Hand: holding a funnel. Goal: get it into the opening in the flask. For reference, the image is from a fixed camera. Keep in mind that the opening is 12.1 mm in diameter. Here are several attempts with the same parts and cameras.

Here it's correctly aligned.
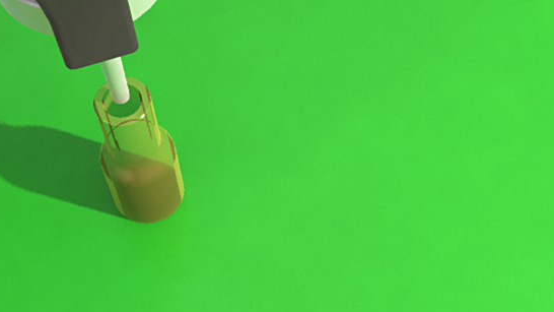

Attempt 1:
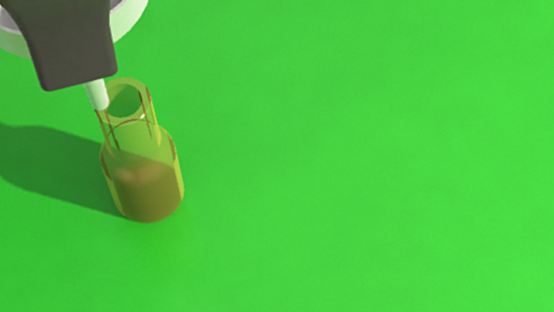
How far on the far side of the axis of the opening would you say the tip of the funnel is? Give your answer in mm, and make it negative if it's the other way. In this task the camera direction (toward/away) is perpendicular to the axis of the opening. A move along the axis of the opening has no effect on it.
-3.5
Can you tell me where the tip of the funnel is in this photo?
(100, 102)

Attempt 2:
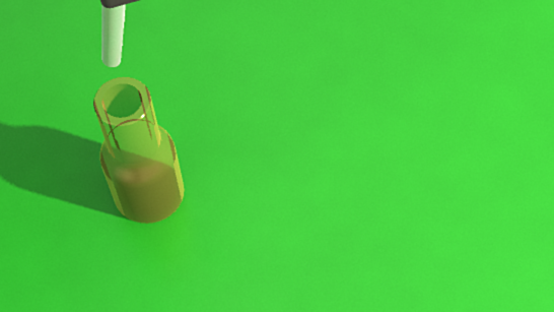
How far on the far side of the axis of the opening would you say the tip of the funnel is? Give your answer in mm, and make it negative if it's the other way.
+1.9
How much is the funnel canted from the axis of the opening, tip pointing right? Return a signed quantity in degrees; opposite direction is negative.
-11
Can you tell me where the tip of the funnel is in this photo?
(111, 59)

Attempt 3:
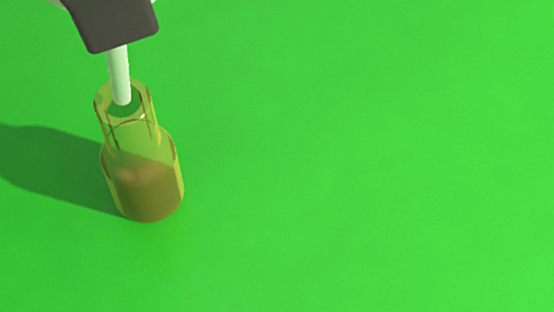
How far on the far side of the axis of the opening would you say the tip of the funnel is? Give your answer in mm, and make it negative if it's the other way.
-3.2
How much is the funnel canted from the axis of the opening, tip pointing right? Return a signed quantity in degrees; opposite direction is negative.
-6
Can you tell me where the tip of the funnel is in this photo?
(122, 98)

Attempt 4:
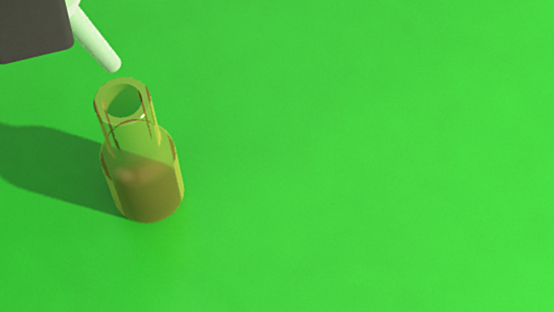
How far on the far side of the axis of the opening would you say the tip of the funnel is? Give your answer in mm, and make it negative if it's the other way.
+0.6
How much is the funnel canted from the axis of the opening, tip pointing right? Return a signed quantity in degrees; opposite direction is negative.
+14
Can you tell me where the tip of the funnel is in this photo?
(112, 64)

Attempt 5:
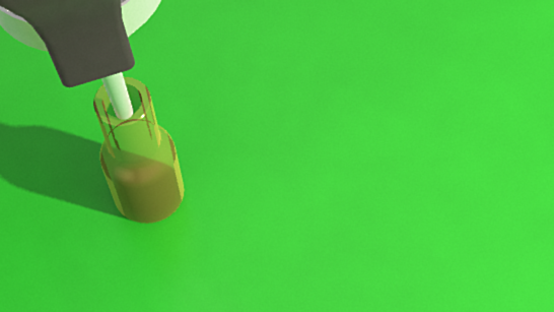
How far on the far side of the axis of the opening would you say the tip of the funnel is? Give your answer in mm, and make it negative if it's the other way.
-4.9
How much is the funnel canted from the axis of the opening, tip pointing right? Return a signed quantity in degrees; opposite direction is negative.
+2
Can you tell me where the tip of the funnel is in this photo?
(124, 112)
